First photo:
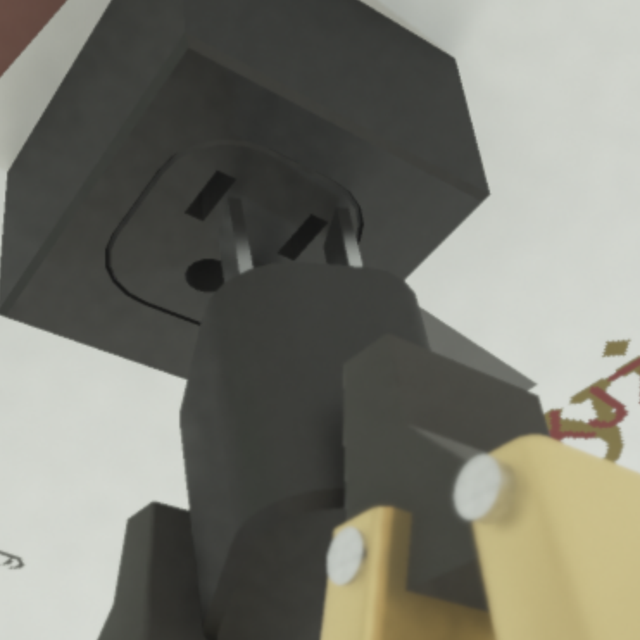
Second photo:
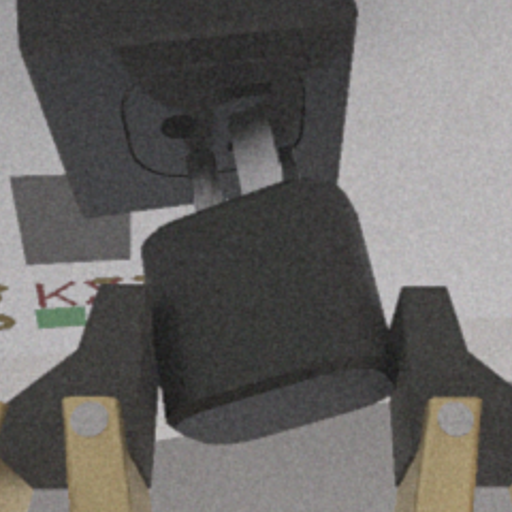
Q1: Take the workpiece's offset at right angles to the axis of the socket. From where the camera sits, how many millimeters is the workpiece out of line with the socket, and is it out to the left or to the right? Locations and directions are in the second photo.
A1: 2 mm, to the right
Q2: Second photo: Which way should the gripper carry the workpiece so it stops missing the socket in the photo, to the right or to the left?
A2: It should carry it to the left.
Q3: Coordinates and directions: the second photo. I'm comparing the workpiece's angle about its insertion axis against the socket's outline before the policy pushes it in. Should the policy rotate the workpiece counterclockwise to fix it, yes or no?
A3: No.
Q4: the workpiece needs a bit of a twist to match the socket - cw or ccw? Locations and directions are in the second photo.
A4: cw
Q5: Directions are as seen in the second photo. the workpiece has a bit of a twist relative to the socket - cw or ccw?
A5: ccw
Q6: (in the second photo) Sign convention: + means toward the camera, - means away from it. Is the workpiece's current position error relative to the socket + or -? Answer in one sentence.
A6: The error is -.
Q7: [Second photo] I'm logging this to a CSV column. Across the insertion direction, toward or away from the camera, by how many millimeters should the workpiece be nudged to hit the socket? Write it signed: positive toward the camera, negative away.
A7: 4
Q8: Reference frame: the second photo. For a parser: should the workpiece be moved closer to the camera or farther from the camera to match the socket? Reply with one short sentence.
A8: It should be moved closer to the camera.
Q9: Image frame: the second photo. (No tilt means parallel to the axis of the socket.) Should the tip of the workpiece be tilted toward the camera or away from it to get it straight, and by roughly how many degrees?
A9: Away from the camera, 3°
